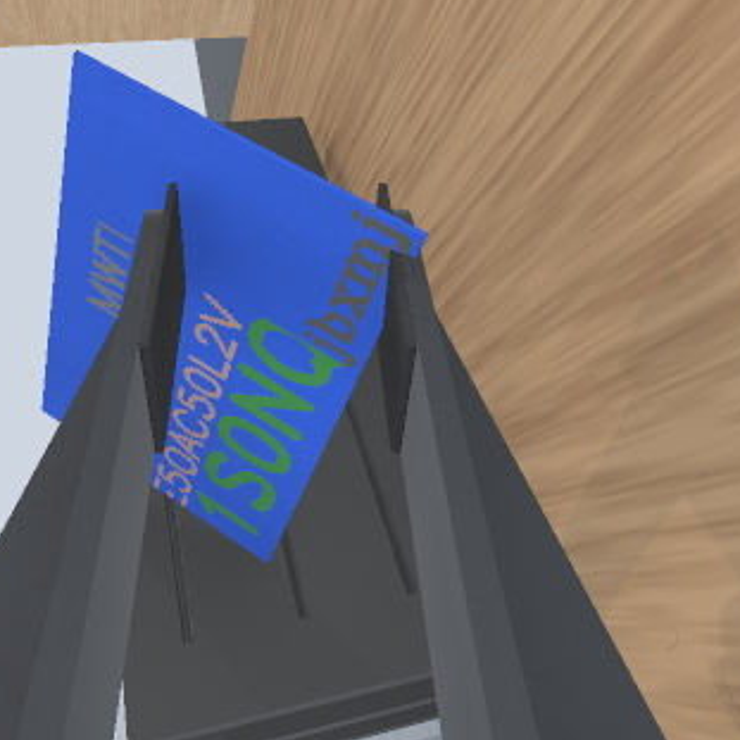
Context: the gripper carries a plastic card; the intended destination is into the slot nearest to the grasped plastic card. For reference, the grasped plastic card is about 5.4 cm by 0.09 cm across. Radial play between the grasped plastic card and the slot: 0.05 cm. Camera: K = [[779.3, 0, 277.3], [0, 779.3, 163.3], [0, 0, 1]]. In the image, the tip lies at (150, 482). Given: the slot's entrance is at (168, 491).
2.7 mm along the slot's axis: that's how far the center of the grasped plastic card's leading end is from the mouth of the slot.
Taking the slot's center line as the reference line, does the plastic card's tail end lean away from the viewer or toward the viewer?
away

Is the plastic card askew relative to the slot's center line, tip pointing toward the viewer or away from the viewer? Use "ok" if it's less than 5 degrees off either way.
ok

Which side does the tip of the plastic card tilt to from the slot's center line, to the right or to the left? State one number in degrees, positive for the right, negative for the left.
-8

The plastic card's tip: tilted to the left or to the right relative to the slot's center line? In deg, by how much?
left, 8 degrees

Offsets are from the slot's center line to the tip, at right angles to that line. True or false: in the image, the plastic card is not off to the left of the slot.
False

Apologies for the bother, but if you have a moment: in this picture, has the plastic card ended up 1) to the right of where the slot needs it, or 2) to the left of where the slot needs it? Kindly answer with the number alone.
2

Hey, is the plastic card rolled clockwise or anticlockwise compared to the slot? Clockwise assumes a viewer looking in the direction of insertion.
anticlockwise

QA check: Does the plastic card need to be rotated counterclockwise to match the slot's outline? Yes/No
No

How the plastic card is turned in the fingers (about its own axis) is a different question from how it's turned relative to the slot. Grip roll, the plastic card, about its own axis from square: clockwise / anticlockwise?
clockwise

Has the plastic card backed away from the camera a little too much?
Yes

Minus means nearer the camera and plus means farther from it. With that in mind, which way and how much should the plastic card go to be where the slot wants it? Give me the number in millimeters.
-1 mm

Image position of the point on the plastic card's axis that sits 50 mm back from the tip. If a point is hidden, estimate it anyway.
(193, 316)

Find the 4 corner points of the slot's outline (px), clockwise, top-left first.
(149, 375), (157, 374), (194, 639), (182, 642)

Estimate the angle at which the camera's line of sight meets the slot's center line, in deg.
26 degrees

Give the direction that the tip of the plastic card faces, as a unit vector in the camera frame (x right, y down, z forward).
[-0.23, 0.77, 0.60]

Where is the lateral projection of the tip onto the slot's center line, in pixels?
(168, 484)

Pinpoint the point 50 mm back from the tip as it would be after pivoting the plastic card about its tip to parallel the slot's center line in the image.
(147, 325)

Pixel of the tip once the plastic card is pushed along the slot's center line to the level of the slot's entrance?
(151, 488)

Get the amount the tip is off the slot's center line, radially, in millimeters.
4 mm
